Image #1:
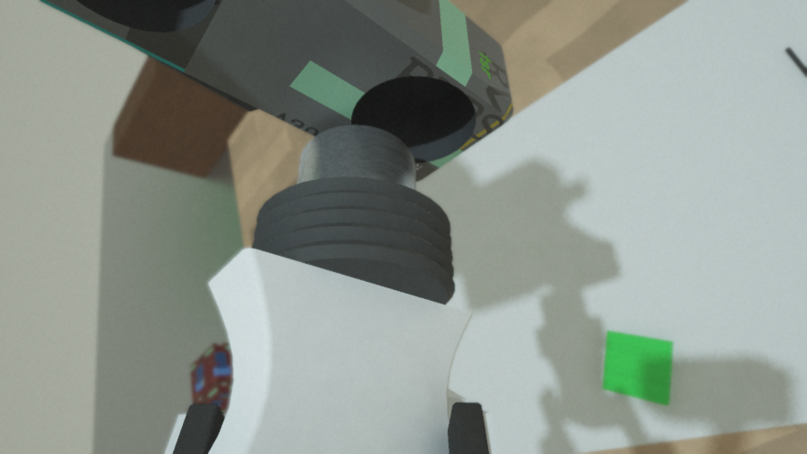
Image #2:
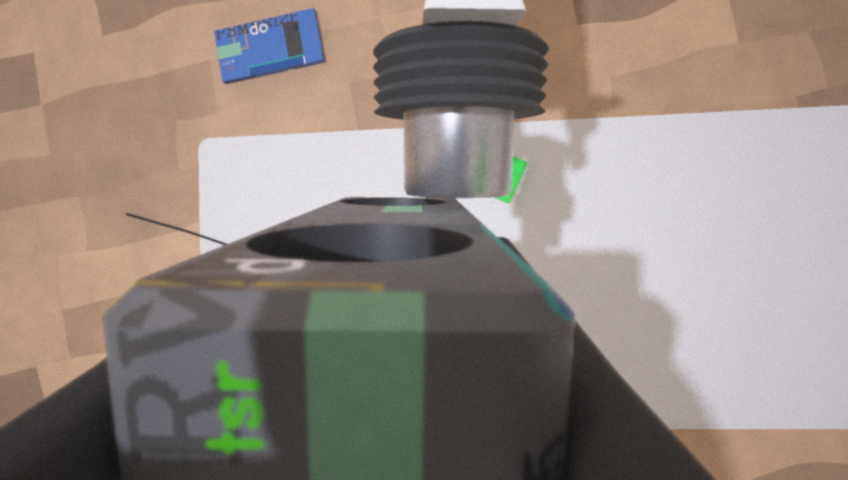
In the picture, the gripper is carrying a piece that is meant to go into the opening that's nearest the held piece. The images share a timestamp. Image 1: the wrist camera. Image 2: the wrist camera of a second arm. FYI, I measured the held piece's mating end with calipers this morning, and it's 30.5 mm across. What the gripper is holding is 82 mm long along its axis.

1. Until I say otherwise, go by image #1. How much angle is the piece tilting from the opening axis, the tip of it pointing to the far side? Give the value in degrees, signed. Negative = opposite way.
1
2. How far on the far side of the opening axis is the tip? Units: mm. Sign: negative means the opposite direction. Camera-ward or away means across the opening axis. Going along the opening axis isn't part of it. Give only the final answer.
12.4
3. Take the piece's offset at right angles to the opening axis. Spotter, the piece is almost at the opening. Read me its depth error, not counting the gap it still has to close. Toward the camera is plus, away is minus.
-12.4 mm
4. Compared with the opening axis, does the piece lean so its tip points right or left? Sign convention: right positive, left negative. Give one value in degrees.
0
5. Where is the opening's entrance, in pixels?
(413, 124)
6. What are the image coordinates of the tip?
(358, 162)
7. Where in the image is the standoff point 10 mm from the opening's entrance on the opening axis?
(414, 156)
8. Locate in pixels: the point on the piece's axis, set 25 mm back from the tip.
(354, 244)
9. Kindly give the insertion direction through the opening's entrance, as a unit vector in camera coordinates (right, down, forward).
[-0.01, -0.86, 0.50]
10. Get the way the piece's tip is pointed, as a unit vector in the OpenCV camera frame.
[-0.01, -0.86, 0.51]
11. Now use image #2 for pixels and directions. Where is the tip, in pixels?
(457, 194)
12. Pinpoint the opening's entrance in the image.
(393, 201)
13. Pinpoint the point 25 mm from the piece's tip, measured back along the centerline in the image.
(458, 103)
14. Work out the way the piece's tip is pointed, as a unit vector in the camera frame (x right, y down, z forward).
[0.00, 0.98, 0.17]
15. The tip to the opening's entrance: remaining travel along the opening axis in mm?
2.5 mm
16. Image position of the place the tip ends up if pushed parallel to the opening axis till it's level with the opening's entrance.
(456, 202)
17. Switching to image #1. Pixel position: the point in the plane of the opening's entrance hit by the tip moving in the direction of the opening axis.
(358, 155)
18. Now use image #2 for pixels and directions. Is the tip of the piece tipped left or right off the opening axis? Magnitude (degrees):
0°
